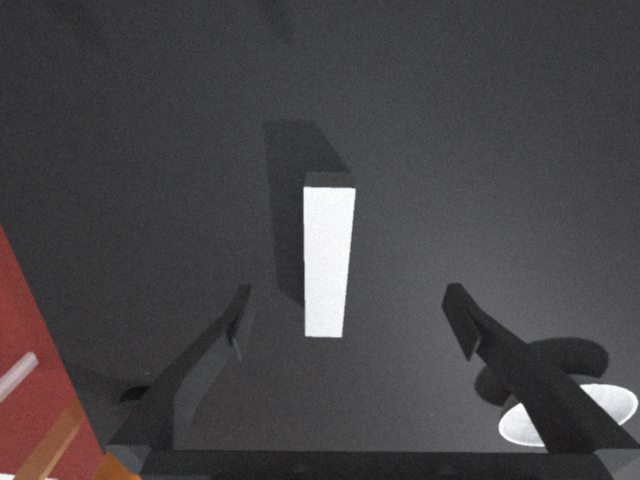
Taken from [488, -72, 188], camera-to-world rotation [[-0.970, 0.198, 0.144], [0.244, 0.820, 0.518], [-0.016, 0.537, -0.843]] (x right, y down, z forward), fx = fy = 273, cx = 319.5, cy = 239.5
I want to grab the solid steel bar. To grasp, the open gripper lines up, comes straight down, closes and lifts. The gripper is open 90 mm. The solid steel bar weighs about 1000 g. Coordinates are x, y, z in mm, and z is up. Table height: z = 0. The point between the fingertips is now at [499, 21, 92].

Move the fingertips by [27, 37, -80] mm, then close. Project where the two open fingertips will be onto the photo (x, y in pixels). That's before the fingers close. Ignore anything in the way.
[261, 264] and [373, 263]

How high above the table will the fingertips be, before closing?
12 mm

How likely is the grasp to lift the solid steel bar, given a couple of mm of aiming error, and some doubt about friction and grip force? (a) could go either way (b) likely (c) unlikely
b

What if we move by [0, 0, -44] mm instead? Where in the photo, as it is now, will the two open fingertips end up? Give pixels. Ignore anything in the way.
[270, 245] and [417, 243]

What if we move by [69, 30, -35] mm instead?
[188, 307] and [319, 307]

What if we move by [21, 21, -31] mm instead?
[247, 290] and [391, 289]

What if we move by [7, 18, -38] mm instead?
[268, 275] and [410, 273]

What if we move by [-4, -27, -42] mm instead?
[260, 207] and [423, 205]

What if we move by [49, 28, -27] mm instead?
[208, 310] and [349, 309]

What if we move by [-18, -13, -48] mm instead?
[293, 218] and [445, 216]
